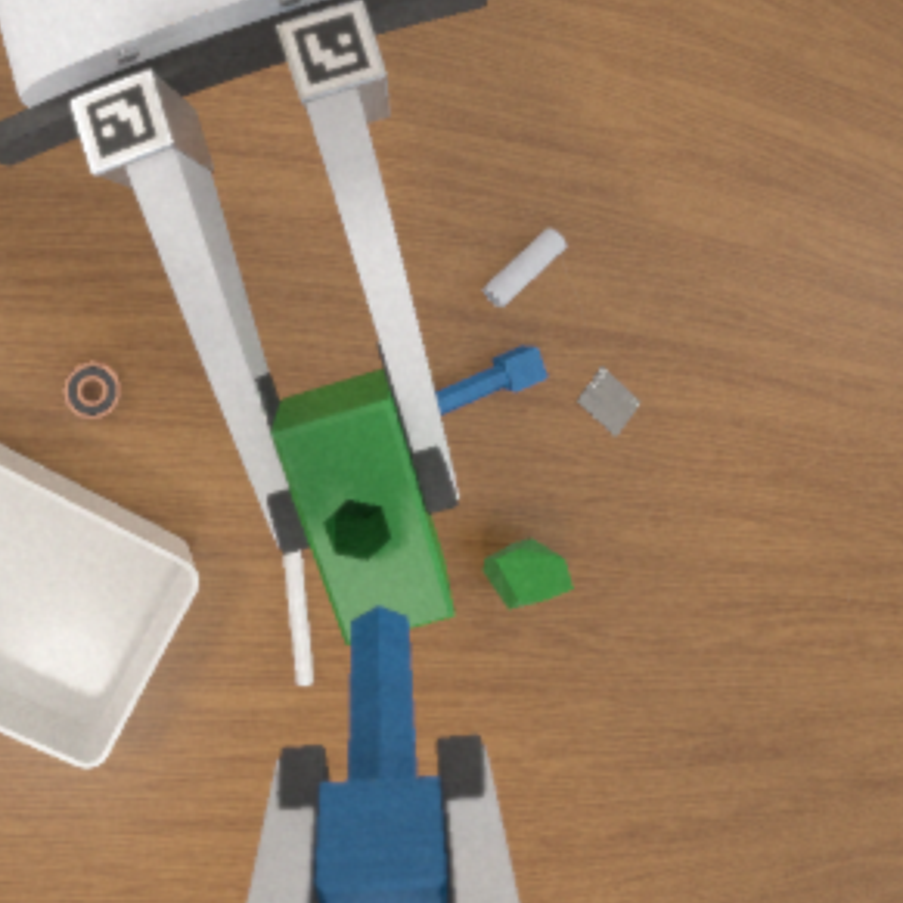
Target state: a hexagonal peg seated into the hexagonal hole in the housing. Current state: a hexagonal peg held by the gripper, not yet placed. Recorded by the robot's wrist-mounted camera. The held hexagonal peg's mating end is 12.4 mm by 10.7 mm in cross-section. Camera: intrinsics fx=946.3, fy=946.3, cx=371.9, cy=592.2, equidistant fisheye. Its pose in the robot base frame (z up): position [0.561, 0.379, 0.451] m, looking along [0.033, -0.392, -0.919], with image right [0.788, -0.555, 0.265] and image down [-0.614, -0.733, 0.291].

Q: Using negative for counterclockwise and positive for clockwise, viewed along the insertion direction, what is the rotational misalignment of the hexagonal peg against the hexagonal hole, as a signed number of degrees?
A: +12°
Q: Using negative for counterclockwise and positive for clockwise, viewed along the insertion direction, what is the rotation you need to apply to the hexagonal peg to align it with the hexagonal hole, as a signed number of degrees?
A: -12°
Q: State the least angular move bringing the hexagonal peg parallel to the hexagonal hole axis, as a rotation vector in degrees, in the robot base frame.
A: [-7, 5, -2]
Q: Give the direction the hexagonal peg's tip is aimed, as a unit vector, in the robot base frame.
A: [0.38, 0.11, -0.92]
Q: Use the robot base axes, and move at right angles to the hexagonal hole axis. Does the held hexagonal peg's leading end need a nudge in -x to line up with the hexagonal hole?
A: no
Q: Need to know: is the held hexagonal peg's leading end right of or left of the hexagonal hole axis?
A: right
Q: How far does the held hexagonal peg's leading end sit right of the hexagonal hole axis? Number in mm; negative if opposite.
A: 4.3
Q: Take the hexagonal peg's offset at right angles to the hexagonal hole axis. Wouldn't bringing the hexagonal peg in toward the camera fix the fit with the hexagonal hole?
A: Yes
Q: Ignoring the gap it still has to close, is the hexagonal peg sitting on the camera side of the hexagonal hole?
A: No
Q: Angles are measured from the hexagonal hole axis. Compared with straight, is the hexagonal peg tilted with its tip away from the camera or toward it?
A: It's tilted with its tip toward the camera.
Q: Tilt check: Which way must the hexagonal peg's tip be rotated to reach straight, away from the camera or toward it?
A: The tip must be rotated 9° away from the camera.
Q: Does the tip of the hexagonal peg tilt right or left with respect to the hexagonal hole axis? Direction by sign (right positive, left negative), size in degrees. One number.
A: 0
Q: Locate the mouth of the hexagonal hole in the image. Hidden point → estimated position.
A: (357, 530)
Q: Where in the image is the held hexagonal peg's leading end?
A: (381, 630)
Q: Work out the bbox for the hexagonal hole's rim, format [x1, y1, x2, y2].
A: [324, 499, 390, 560]
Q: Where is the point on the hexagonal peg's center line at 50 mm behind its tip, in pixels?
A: (384, 836)
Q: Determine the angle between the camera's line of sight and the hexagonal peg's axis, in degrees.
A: 38 deg
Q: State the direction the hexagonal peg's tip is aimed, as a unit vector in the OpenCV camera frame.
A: [0.00, -0.59, 0.81]
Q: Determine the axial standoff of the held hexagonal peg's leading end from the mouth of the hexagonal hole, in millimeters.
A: 21.1 mm
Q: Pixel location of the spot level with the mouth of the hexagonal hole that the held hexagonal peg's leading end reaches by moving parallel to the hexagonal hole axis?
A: (379, 581)
